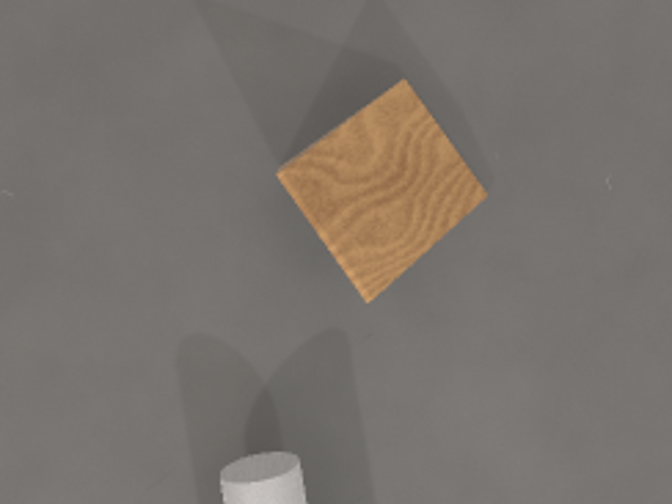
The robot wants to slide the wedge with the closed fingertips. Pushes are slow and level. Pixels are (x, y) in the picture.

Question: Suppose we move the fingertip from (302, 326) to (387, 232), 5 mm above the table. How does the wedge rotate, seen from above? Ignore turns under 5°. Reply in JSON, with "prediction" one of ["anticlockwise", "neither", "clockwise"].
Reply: {"prediction": "anticlockwise"}
